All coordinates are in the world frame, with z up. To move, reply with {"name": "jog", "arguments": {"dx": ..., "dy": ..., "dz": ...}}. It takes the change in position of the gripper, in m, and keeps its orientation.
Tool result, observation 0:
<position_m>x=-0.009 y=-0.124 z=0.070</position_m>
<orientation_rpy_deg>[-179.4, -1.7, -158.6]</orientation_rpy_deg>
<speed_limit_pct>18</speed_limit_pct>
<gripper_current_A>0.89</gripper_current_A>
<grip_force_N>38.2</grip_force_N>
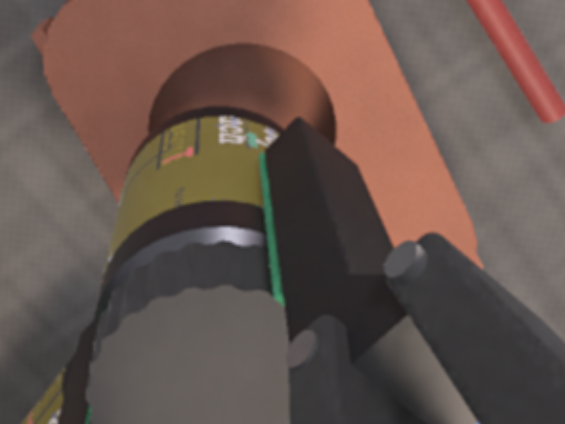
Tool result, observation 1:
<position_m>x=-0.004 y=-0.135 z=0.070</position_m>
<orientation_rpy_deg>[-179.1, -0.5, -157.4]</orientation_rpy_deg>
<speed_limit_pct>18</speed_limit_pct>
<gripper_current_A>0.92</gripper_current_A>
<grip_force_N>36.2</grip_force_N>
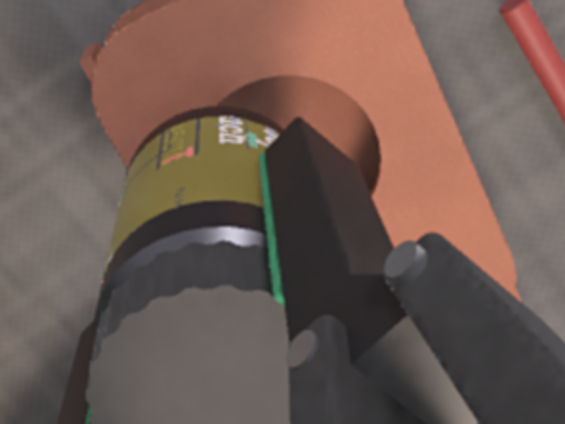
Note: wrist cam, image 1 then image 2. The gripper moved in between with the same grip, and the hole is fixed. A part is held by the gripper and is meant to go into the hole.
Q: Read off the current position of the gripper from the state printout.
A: x=-0.004 y=-0.135 z=0.070
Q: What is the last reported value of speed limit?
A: 18%
